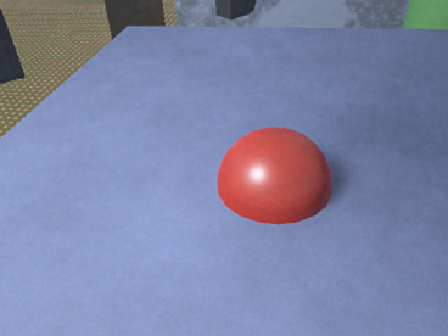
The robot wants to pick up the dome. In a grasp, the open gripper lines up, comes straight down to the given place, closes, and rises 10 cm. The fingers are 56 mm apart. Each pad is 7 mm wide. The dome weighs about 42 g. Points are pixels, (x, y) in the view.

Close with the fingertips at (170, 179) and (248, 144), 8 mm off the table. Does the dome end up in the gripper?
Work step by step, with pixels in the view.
Way in: a finger hits the dome at (252, 139).
Answer: No.
